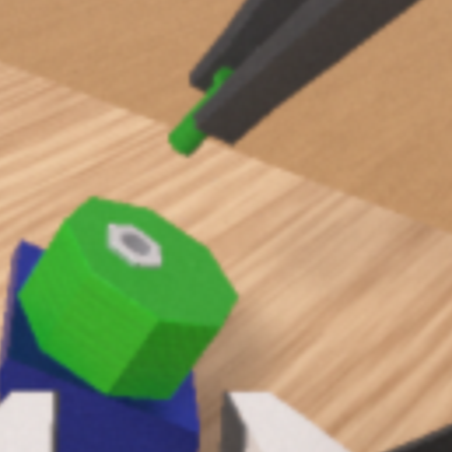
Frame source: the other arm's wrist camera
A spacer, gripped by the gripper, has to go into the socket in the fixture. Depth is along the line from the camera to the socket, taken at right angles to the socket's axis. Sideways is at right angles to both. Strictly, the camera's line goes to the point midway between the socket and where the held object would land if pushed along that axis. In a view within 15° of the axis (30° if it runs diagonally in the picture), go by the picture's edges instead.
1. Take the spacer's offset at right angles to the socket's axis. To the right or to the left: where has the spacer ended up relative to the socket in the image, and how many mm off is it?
To the left, 4.5 mm

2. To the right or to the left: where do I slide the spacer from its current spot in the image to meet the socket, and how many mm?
To the right, 4.5 mm

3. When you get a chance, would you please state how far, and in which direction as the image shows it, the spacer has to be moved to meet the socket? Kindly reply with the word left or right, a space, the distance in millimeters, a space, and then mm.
right 4.5 mm
